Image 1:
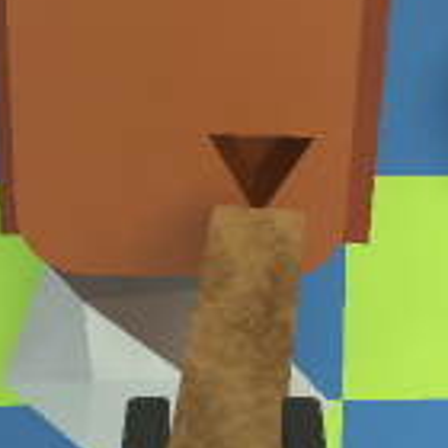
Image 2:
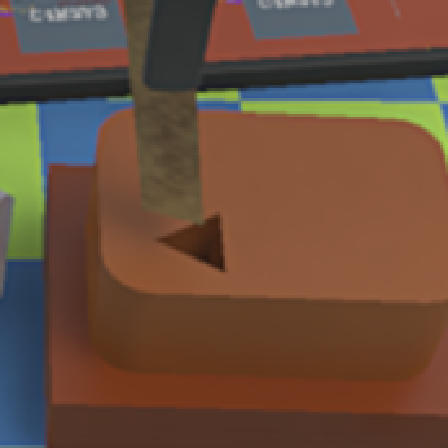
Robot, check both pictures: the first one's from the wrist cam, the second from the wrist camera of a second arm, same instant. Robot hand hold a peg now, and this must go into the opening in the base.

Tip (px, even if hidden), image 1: (260, 225)
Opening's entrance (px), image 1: (260, 164)
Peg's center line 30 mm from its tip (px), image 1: (237, 387)
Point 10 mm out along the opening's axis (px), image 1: (262, 196)
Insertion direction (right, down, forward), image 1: [0.00, -0.40, 0.92]
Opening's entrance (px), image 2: (200, 241)
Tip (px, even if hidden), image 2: (181, 208)
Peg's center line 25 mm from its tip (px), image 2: (174, 99)
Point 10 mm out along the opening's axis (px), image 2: (208, 206)
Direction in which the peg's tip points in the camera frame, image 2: [0.11, 0.65, 0.75]
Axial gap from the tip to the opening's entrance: 9.1 mm
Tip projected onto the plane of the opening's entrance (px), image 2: (174, 240)
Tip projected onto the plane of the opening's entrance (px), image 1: (258, 195)
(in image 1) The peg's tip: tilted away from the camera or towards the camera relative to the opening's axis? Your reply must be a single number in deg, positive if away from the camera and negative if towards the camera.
-10
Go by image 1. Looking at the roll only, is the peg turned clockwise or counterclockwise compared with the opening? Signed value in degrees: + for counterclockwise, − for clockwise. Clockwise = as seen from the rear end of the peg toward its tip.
2
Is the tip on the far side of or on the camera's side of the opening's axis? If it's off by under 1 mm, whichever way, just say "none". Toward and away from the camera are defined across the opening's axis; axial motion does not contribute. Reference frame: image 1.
Far side
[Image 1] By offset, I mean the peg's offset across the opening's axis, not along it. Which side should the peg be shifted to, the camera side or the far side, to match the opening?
The camera side, 4.9 mm.
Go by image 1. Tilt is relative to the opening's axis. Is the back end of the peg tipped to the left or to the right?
left
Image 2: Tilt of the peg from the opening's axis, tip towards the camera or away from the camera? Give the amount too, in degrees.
Towards, 4°
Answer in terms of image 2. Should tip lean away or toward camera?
away
